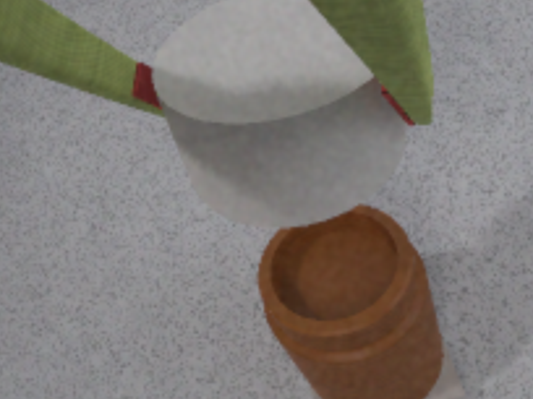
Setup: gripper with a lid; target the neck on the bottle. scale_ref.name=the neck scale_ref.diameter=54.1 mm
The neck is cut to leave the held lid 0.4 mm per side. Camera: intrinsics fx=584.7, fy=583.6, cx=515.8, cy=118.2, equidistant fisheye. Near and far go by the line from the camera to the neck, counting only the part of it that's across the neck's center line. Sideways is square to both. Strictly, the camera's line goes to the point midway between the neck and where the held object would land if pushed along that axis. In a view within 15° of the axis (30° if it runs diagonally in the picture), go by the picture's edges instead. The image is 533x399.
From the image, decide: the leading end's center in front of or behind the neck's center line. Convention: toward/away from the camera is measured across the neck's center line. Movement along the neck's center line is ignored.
In front

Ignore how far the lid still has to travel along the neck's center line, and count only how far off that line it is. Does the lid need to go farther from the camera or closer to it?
Farther from the camera, by 1.7 mm.

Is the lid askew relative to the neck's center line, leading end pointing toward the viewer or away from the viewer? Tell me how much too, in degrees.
Toward, 1°

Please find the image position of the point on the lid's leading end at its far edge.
[275, 82]

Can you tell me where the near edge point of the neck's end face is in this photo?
[358, 324]

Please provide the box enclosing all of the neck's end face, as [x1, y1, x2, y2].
[259, 202, 408, 331]

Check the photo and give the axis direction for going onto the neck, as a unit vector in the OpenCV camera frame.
[0.00, 0.74, 0.67]

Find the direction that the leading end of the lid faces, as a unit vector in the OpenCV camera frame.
[-0.06, 0.77, 0.63]

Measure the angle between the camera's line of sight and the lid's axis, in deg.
50°

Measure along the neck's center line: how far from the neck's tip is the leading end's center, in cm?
5.61 cm

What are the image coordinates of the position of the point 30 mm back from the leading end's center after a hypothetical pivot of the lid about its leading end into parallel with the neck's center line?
[265, 47]

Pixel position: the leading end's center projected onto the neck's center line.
[285, 140]
